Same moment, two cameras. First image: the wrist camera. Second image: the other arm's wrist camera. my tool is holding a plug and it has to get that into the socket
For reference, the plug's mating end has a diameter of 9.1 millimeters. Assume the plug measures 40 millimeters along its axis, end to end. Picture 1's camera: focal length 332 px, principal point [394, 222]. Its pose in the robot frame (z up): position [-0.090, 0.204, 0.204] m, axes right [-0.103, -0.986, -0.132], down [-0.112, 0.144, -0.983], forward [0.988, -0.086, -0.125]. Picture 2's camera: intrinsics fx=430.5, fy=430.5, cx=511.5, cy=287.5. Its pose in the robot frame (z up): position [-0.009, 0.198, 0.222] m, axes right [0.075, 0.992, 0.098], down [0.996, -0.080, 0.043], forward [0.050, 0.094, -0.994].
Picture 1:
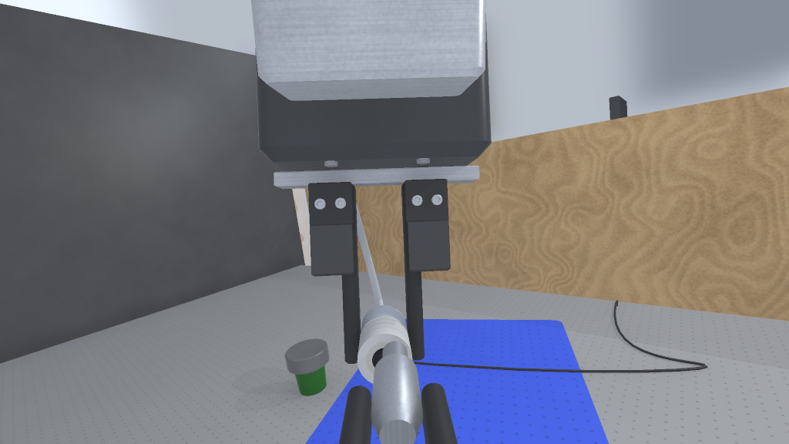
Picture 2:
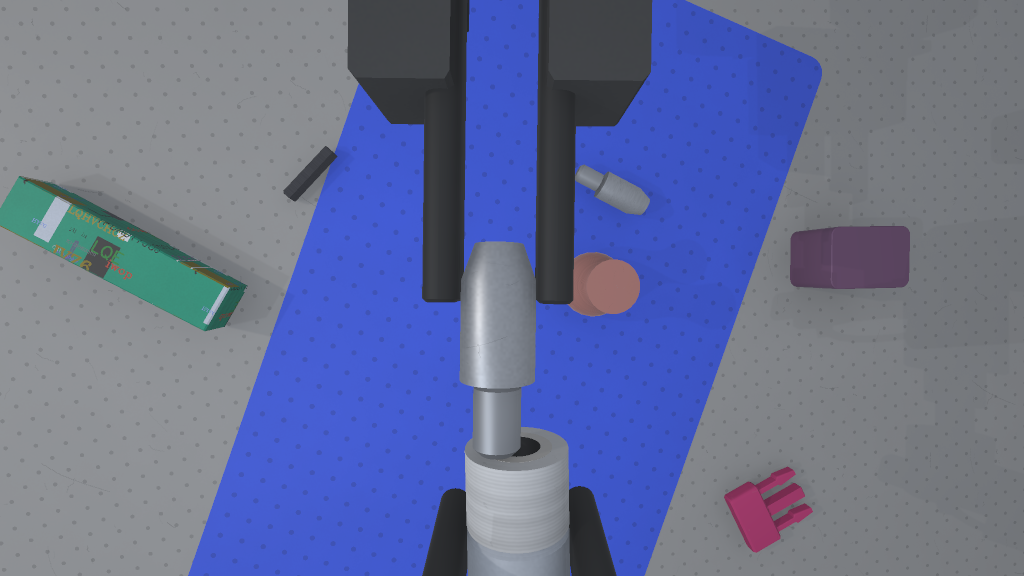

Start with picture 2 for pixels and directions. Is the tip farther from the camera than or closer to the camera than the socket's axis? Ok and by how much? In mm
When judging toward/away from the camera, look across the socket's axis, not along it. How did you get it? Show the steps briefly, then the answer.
Picture 2: tip at [496, 452], socket at [516, 446]
Picture 1: tip at [394, 350], socket at [384, 360]
Let g be the gap along the axis, d the offset away from picture 2's camera, and s the offset to the right in picture 2
s ≈ -3.9 mm
In picture 2 it looks -1.1 mm out along the axis: 0.92 g + 0.4 d + 0.01 s = -1.1
In picture 1 it looks -3.0 mm out along the axis: 0.48 g + 0.88 d + 0.02 s = -3.0
Solving: g = 0.4 mm, d = -3.5 mm
Answer: 3.5 mm closer

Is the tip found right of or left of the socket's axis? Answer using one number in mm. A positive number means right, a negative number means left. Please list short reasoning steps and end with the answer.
Tip at [496, 452], socket at [516, 446]
Gap along the axis ≈ 0.3 mm
Pushed straight in, it lands at [496, 454]
Its miss has a component of 20.1 px left
Scale that way ≈ 5.14 px/mm
Offset = 20.1 / 5.14 = 3.9 mm
Answer: -3.9

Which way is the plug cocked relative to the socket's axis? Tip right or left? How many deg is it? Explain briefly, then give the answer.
Tip at [496, 452]
30 mm back along its center line: [498, 295]
If it were straight, that would be at [493, 295]
The difference has a component of 5.3 px right
At about 5.31 px/mm, that's 5.3 / 5.31 = 1.0 mm
Its back end leans asin(1.0 / 30) = 2° that way, so its tip points left
Answer: 2 degrees left
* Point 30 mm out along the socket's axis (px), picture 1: [386, 415]
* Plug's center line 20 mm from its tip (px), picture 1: [396, 385]
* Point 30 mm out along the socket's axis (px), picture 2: [513, 295]
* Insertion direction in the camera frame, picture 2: [0.02, 1.00, 0.06]
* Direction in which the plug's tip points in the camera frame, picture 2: [-0.01, 1.00, 0.01]
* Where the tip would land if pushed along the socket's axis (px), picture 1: [394, 350]

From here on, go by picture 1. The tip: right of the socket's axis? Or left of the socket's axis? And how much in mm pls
3.9 mm right

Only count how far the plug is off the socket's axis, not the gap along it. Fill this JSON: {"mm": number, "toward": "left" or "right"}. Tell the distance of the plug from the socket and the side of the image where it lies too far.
{"mm": 3.9, "toward": "right"}

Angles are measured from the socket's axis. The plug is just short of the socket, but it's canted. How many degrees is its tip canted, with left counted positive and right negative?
-2°

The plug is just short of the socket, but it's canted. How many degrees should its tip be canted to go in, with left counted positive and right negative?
+2°
